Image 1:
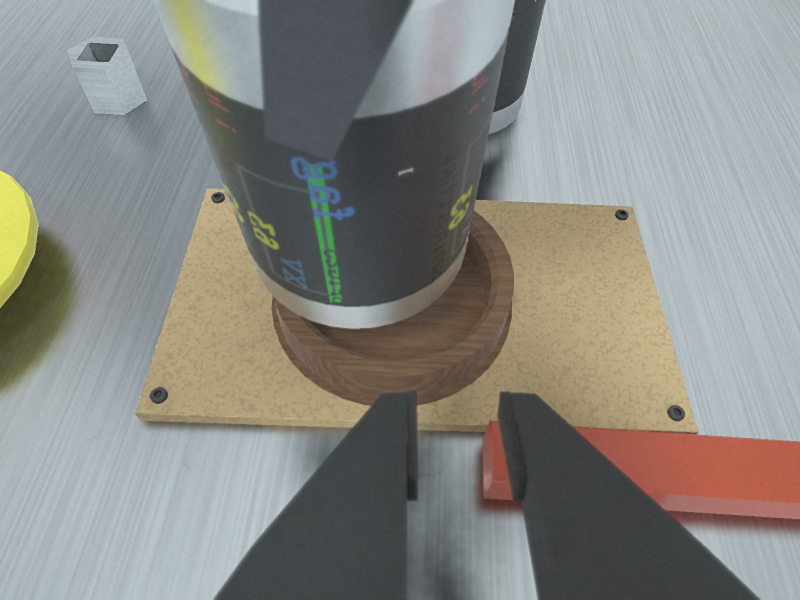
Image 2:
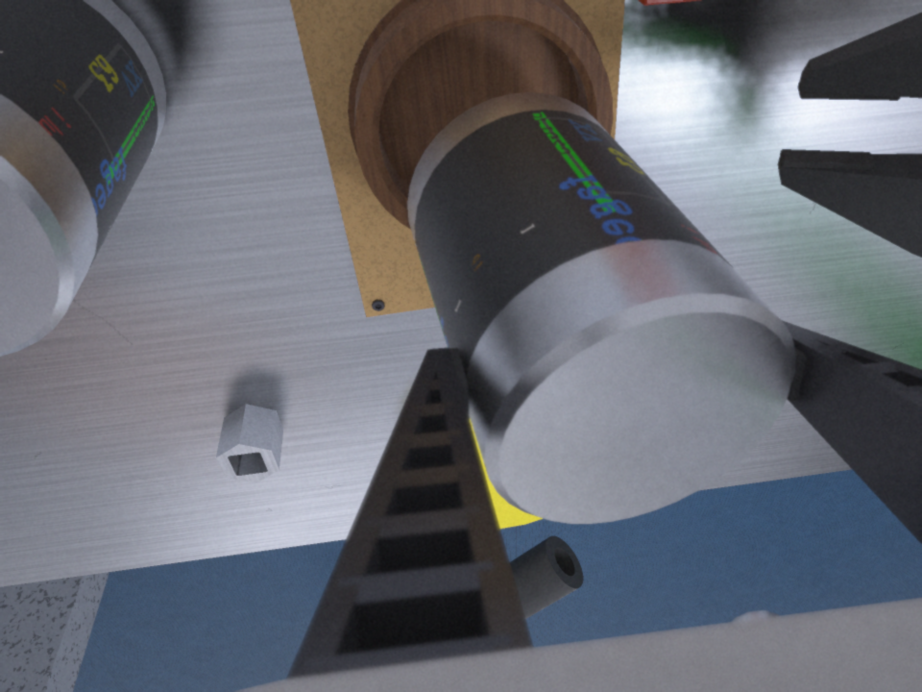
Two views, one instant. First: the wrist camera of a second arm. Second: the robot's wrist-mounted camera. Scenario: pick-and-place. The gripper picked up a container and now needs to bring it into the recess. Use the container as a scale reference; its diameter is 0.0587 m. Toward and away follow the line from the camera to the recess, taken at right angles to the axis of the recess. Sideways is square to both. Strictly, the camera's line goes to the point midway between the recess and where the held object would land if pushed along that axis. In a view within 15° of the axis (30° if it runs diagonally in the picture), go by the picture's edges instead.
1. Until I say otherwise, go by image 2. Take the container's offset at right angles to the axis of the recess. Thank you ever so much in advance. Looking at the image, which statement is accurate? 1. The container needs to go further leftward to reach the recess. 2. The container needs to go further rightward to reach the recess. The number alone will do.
1
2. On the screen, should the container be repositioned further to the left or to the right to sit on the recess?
It should be repositioned further to the left.
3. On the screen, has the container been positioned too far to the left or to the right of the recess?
It has been positioned too far to the right.
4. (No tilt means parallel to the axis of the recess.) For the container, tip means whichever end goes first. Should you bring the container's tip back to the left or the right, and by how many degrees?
The right, 5°
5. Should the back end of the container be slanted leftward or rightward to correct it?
It should be slanted leftward.
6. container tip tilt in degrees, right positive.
-5
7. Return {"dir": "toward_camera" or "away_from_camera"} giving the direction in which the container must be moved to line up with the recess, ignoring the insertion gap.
{"dir": "toward_camera"}
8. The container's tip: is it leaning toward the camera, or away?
toward
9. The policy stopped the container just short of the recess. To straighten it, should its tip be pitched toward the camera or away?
Its tip should be pitched away from the camera.
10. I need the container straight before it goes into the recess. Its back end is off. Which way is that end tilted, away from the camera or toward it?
Away from the camera.
